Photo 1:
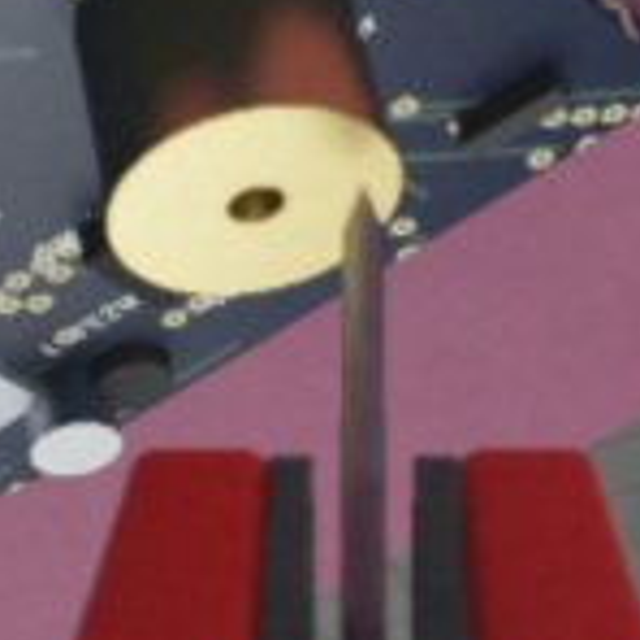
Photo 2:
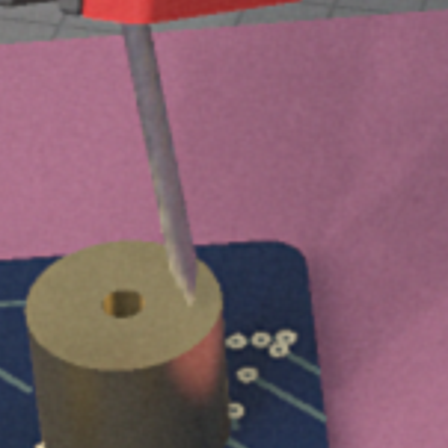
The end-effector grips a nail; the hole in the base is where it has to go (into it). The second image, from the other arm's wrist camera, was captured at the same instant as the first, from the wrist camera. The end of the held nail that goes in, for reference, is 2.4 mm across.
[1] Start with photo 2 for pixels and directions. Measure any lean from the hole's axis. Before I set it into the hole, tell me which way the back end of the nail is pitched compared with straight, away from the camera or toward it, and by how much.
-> Away from the camera by 13°
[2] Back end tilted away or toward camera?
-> away
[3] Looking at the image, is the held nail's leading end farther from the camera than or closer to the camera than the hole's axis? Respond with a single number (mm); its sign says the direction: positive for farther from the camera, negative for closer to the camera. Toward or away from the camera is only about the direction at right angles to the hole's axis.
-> -2.3
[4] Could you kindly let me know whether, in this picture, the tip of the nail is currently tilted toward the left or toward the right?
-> The tip is tilted toward the right.
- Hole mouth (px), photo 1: [256, 204]
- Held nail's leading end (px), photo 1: [363, 185]
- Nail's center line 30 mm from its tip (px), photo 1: [363, 634]
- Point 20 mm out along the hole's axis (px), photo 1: [327, 506]
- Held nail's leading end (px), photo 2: [191, 304]
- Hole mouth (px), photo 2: [123, 303]
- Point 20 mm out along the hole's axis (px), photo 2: [104, 123]
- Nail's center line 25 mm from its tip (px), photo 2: [139, 43]
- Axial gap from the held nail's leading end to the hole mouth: 1.2 mm
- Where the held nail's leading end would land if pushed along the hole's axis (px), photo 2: [191, 315]
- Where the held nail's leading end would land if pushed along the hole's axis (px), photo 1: [358, 168]
